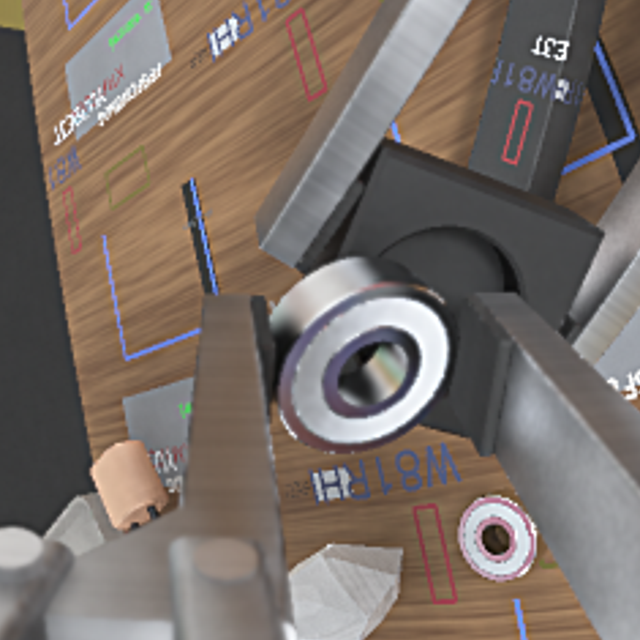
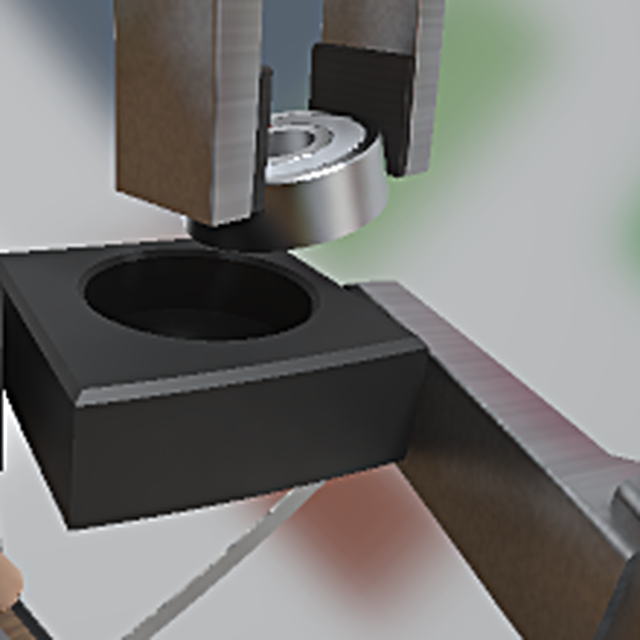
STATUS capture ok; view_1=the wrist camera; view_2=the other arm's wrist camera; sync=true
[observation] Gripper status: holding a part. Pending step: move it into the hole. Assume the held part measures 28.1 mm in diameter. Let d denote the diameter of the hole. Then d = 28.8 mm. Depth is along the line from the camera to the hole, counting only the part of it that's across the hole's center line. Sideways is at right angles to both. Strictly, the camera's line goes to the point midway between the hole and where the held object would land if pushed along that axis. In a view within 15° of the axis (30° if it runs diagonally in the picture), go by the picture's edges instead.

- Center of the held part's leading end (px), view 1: (348, 343)
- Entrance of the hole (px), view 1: (439, 316)
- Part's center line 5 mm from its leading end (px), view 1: (362, 360)
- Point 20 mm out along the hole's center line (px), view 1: (477, 373)
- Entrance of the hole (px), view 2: (199, 288)
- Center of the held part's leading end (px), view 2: (285, 205)
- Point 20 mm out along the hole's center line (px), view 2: (209, 130)
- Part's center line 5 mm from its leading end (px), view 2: (280, 170)
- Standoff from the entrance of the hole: 8.0 mm
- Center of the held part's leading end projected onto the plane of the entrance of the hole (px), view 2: (280, 261)
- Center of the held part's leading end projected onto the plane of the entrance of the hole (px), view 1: (340, 321)
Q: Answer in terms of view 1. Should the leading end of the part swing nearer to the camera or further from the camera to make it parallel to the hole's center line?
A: Further
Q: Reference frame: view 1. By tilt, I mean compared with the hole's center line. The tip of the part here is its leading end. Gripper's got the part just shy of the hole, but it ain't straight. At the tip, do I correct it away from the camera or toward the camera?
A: Away
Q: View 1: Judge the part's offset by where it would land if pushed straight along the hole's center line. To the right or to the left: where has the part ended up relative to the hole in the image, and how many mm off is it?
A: To the left, 14.1 mm
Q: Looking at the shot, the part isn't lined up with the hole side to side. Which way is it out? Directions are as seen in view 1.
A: Left
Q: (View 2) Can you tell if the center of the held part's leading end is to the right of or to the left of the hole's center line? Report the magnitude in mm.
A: Right, 10.3 mm
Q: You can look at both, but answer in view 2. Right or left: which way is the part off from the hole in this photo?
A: It's off to the right.
